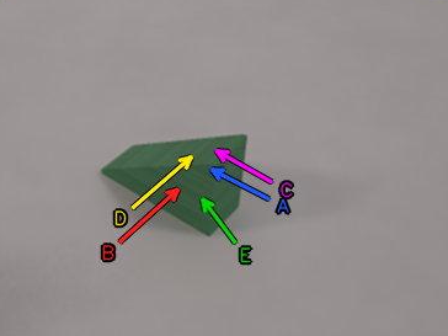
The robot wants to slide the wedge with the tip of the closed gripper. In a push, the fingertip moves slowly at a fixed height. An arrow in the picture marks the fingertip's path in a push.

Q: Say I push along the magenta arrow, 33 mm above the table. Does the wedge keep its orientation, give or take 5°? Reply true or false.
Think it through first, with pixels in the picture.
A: The push goes from (271, 181) to (217, 151).
In the picture, it goes mostly left.
The center of mass is at (184, 175). Projected to the push's height, it's at (185, 147).
The push's line passes above the center of mass.
Pushing left, above the center of mass, turns it counterclockwise.
Answer: false
